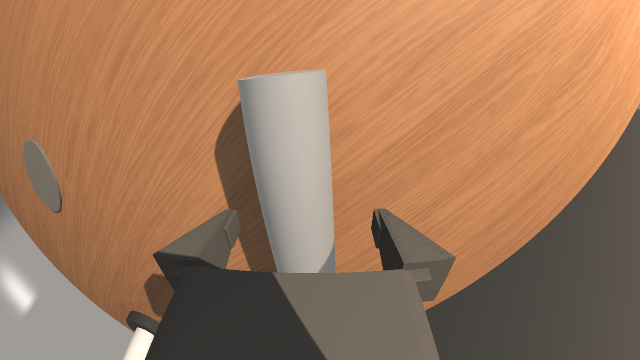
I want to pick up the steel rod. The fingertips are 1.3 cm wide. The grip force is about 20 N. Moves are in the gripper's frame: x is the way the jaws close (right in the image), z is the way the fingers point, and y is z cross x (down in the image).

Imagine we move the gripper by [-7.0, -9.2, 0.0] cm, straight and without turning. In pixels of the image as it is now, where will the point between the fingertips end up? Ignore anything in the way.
[151, 56]

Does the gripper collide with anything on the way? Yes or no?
Yes
